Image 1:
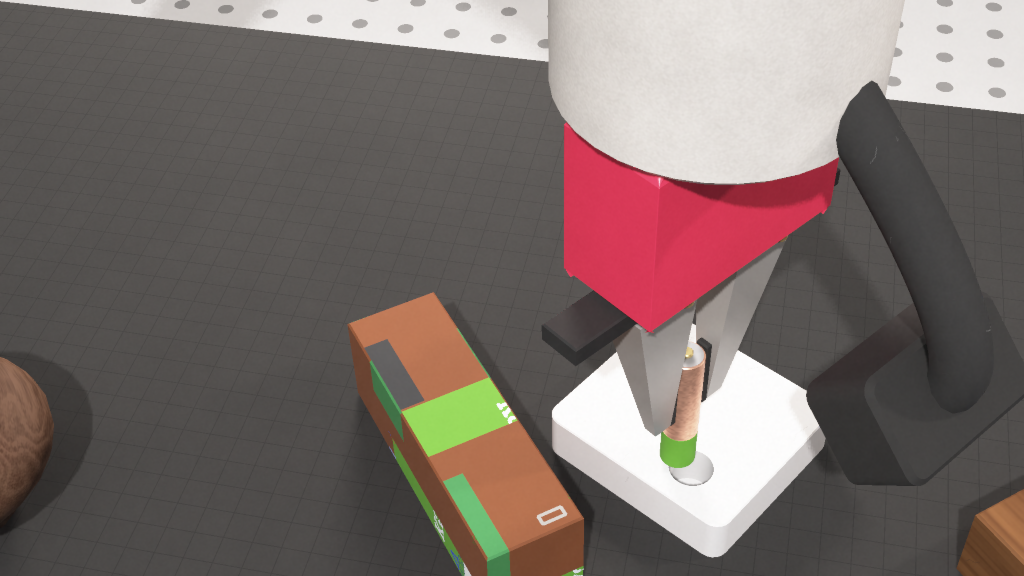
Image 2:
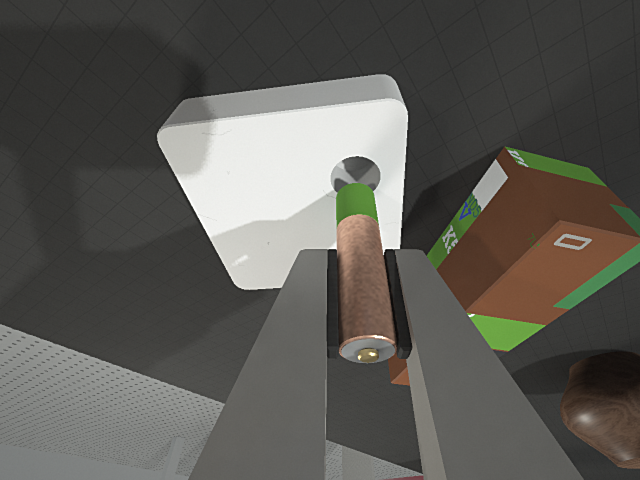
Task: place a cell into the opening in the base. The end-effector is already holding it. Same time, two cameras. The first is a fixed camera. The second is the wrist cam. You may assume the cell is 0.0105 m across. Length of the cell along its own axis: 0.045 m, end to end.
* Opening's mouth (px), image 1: (691, 467)
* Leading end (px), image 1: (677, 454)
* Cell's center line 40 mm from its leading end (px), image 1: (685, 363)
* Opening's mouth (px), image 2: (355, 178)
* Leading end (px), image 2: (355, 197)
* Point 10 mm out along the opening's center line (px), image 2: (357, 202)
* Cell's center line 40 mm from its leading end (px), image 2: (366, 331)
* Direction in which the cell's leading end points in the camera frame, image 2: [0.01, -0.72, 0.70]
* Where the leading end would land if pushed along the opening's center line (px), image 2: (354, 195)
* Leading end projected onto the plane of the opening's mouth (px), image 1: (677, 457)

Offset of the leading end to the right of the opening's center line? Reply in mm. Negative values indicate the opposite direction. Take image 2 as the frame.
-0.5

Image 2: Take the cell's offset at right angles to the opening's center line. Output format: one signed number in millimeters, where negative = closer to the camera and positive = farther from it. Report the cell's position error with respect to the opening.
5.6
